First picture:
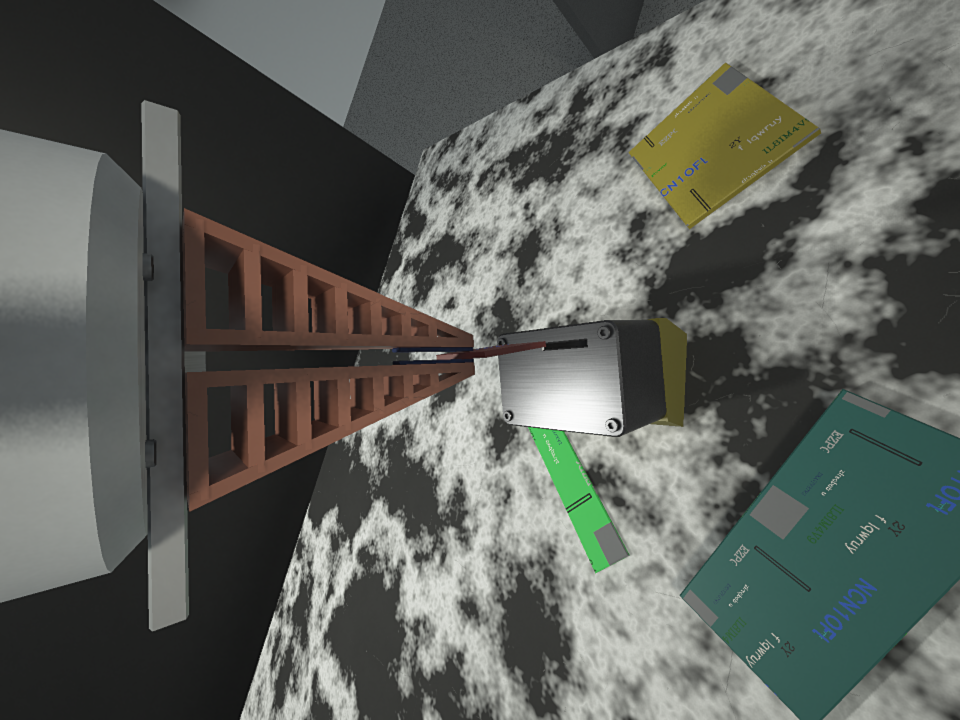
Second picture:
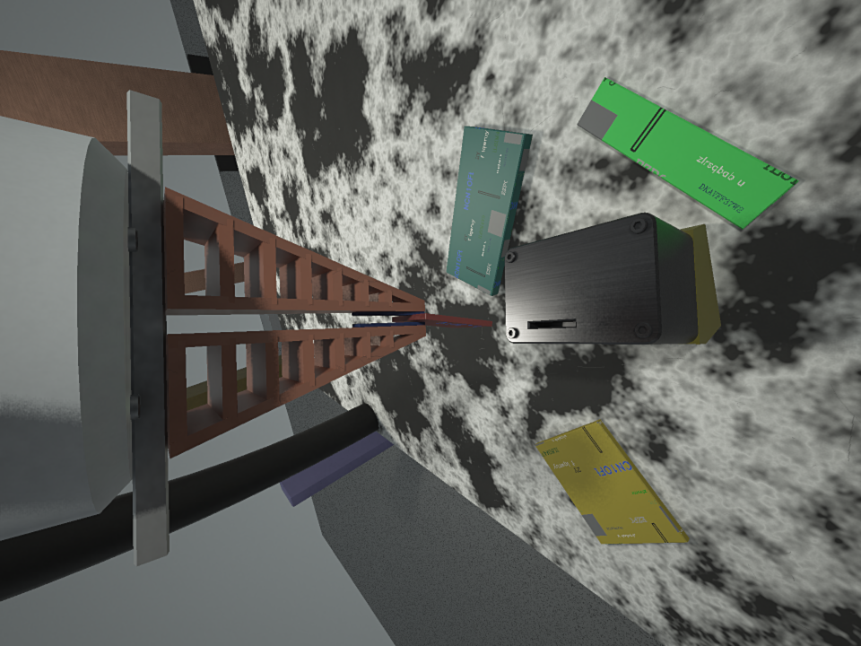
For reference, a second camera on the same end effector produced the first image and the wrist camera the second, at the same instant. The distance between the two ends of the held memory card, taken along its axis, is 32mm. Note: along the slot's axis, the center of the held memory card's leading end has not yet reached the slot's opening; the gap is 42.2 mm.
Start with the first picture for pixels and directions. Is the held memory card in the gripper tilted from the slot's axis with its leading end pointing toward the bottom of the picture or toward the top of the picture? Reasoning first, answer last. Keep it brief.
Leading end at x=520, y=346
30 mm back along its center line: x=463, y=355
If it were straight, that would be at x=460, y=350
The difference has a component of 5.3 px toward the bottom of the picture
At about 3.02 px/mm, that's 5.3 / 3.02 = 1.8 mm
Its back end leans asin(1.8 / 30) = 3° that way, so its leading end points toward the top of the picture
Answer: up
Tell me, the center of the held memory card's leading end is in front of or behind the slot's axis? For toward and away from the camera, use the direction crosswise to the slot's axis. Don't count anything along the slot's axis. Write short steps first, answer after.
The first picture: leading end at x=520, y=346, slot at x=563, y=345
The second picture: leading end at x=471, y=324, slot at x=550, y=324
Let g be the gap along the axis, d the offset away from the first picture's camera, and s the offset downward in the first picture
s ≈ -1.0 mm
In the first picture it looks 16.3 mm out along the axis: 0.57 g + 0.82 d = 16.3
In the second picture it looks 31.1 mm out along the axis: 0.55 g - 0.84 d + 0.06 s = 31.1
Solving: g = 42.2 mm, d = -9.5 mm
Answer: in front
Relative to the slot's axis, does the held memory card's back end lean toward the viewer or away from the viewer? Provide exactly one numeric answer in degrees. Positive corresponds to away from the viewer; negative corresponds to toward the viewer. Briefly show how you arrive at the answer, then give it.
Leading end at x=520, y=346
30 mm back along its center line: x=463, y=355
If it were straight, that would be at x=460, y=350
The difference has a component of 2.7 px toward the viewer
At about 1.93 px/mm, that's 2.7 / 1.93 = 1.4 mm
Its back end leans asin(1.4 / 30) = 3° that way, so its leading end points away from the viewer
Answer: -3
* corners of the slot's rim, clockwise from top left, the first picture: x=542, y=344, x=585, y=340, x=586, y=346, x=543, y=349
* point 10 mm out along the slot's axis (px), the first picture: x=550, y=346
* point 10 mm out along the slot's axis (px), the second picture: x=537, y=323
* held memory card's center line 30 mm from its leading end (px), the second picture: x=411, y=318
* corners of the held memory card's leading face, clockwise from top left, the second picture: x=454, y=323, x=492, y=321, x=492, y=326, x=453, y=328
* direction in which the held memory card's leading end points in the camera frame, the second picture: [0.82, 0.09, 0.56]
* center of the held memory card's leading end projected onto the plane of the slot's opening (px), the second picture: x=532, y=326
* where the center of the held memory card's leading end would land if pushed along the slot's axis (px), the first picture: x=581, y=341
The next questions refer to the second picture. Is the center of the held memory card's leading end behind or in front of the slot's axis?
behind
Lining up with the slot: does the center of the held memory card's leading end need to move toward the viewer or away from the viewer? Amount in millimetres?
toward, 9.7 mm
